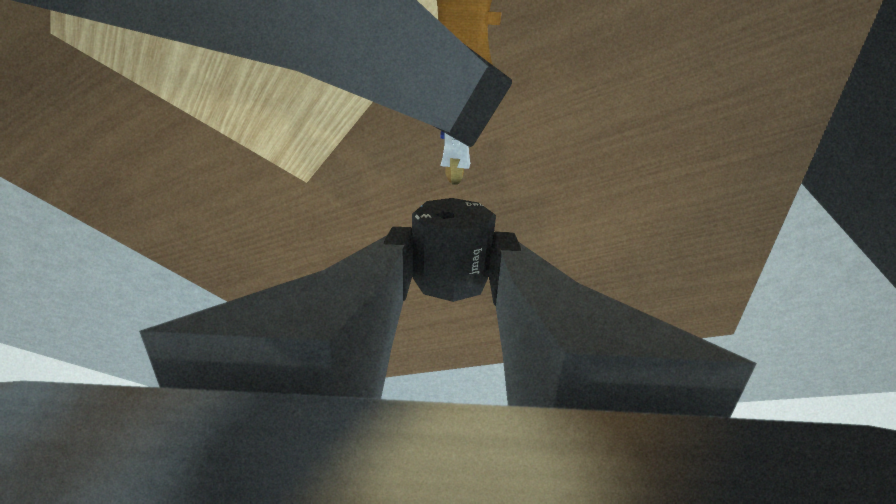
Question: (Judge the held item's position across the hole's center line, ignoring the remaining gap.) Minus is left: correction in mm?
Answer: -2.5 mm
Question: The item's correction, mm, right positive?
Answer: -2.5 mm
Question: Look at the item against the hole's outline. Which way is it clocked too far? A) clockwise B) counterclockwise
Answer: A
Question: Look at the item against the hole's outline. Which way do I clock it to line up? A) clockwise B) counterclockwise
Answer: B
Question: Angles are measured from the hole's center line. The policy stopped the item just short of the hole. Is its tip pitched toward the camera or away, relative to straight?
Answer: Its tip is pitched away from the camera.
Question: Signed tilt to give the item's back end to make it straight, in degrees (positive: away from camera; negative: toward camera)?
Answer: +6°
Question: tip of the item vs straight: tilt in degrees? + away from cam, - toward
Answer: +6°
